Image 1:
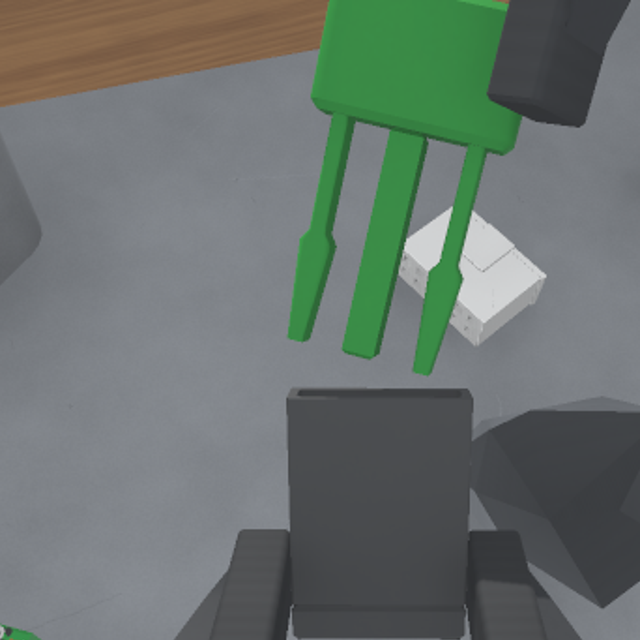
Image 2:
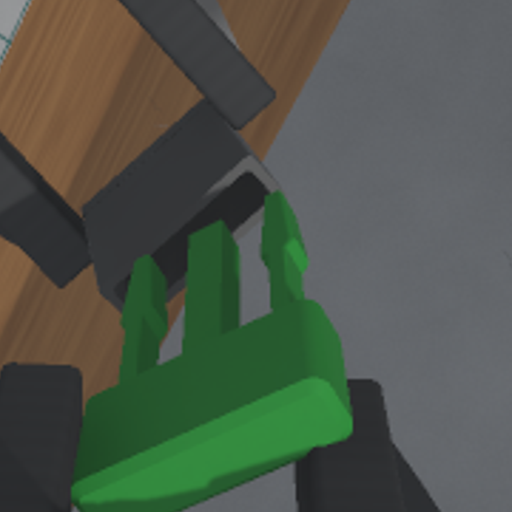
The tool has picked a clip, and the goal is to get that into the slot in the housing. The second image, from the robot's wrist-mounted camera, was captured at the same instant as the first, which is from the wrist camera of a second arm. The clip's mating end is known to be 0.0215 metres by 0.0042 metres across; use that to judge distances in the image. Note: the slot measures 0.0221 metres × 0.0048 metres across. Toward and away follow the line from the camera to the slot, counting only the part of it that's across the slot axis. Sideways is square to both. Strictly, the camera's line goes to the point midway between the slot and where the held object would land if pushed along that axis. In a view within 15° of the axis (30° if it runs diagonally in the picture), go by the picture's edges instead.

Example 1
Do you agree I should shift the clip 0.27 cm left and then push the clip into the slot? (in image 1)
Not yet. That move goes the wrong way. Swing the clip's back end 13 deg left, pivoting on its tip. Turn it 11 deg counterclockwise, as seen from its back end. Shift the clip 0.27 cm right. Then guide it straight in.
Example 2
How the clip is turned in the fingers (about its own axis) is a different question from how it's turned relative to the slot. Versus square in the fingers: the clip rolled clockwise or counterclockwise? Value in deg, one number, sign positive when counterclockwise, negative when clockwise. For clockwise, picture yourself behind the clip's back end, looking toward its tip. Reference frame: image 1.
+32
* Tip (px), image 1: (359, 355)
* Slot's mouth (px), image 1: (380, 393)
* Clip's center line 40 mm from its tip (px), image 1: (433, 30)
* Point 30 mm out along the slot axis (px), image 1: (381, 155)
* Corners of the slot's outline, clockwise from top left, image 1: (299, 389), (460, 390), (463, 397), (296, 396)
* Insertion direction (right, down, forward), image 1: [-0.01, 0.96, 0.28]
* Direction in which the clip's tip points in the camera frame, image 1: [-0.23, 0.93, 0.27]
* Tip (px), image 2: (214, 239)
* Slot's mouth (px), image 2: (192, 243)
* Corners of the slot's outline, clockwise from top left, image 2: (110, 290), (248, 167), (274, 196), (137, 316)
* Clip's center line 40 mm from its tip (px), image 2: (209, 442)
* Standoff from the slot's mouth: 0.52 cm
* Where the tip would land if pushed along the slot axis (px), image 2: (207, 226)
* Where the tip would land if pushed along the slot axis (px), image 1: (359, 393)
